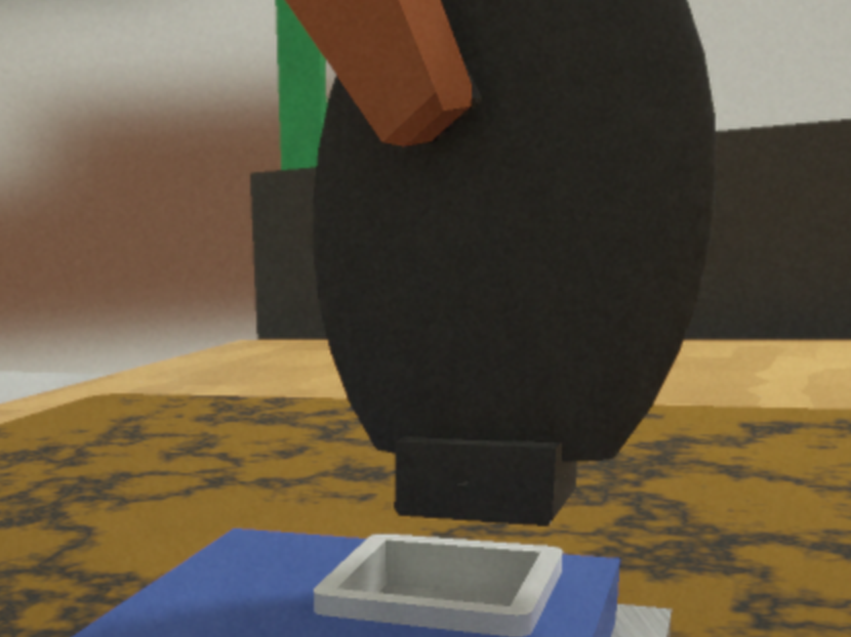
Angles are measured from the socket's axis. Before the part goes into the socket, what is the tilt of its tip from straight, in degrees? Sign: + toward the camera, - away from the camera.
+2.5°
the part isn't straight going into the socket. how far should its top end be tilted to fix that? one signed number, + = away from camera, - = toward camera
-2.5°
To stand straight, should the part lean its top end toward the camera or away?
toward
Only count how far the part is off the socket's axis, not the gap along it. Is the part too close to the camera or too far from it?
Too far
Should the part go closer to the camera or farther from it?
Closer
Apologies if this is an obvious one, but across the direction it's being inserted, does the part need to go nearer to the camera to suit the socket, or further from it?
nearer
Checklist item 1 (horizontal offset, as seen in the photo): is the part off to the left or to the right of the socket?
Right
